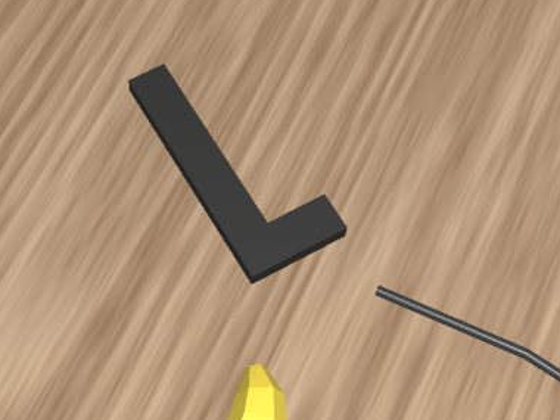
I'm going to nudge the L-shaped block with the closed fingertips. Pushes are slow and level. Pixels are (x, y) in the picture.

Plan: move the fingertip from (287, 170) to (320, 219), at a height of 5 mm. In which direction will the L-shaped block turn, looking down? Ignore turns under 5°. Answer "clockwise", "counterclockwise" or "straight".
clockwise
